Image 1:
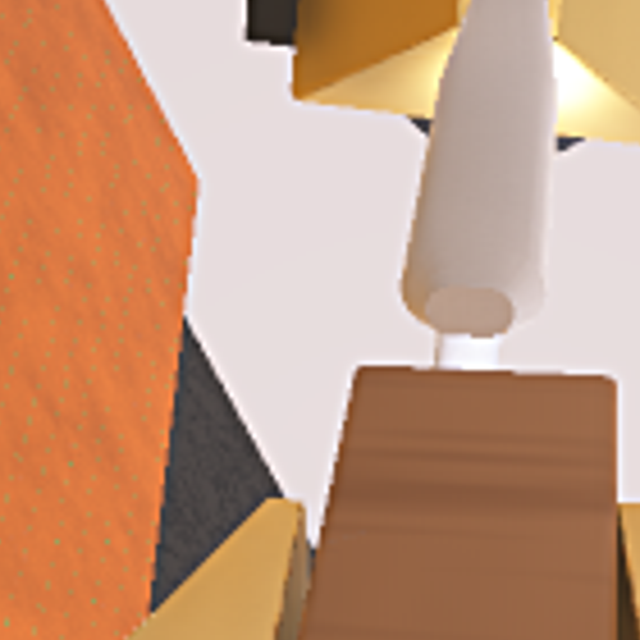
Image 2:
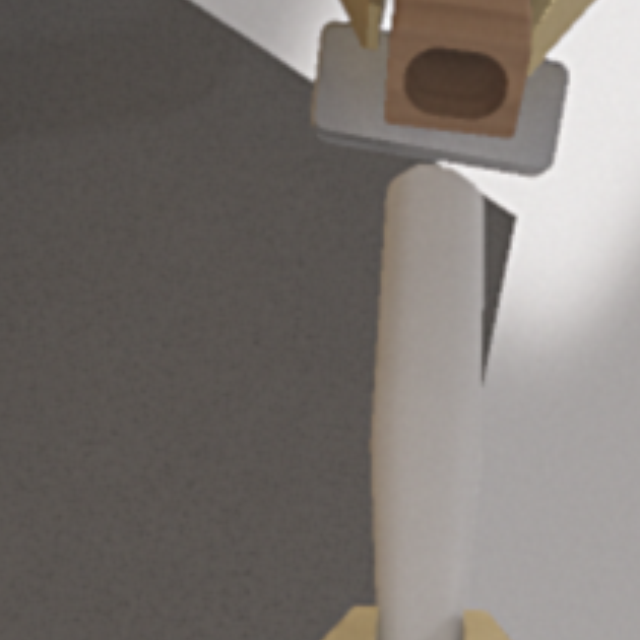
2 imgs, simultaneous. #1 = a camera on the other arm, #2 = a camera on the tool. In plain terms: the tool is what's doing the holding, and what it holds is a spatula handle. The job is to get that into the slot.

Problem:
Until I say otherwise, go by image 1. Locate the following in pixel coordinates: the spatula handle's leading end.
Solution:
(469, 312)

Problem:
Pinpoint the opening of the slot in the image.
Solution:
(483, 454)

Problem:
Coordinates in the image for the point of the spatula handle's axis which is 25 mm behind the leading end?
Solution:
(485, 189)

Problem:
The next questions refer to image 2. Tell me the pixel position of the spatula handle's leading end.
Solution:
(435, 181)

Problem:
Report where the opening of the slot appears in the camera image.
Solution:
(455, 84)

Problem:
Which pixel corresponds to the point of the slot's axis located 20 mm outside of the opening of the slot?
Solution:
(453, 170)

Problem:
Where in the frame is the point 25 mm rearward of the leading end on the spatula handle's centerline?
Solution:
(431, 305)

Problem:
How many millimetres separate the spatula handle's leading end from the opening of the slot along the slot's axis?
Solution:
22.8 mm

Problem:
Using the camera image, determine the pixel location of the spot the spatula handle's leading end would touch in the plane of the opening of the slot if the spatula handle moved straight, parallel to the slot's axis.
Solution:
(438, 83)

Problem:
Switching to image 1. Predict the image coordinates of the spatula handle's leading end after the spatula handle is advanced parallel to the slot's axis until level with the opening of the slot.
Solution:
(451, 452)

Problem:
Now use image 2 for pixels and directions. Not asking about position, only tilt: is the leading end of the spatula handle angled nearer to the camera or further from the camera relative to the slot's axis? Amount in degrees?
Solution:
0°

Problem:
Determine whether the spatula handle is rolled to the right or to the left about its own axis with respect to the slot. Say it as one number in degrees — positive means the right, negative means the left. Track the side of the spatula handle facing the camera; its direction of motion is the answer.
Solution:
0

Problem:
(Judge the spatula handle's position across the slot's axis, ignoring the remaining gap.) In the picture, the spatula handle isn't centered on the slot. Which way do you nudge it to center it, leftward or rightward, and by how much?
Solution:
Rightward, 2.6 mm

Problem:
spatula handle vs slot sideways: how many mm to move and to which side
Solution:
2.6 mm, right

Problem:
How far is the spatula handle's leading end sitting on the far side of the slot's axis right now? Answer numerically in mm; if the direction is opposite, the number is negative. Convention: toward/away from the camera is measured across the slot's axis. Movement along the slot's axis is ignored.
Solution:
-0.2

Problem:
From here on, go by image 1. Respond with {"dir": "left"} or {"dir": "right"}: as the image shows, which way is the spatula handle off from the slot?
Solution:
{"dir": "left"}
